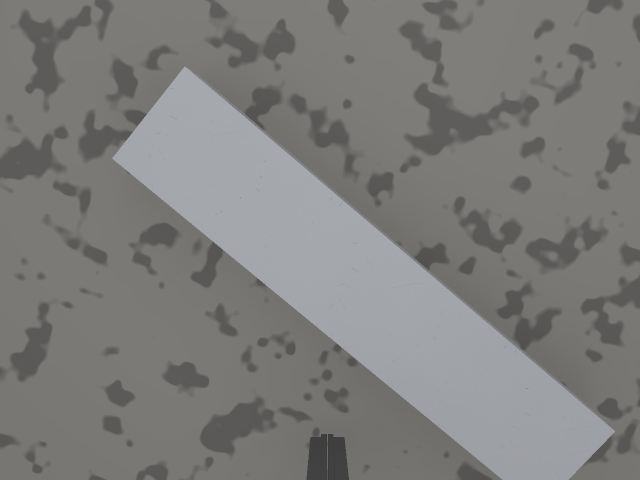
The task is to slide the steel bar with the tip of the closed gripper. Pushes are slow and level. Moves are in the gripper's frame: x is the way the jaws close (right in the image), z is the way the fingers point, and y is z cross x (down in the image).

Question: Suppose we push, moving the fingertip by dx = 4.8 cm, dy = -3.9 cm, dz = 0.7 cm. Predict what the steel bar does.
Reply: It slides, and turns counterclockwise by about 30° (seen from above).

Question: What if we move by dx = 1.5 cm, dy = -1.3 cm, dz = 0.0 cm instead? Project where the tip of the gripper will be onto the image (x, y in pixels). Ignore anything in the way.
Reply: (386, 414)
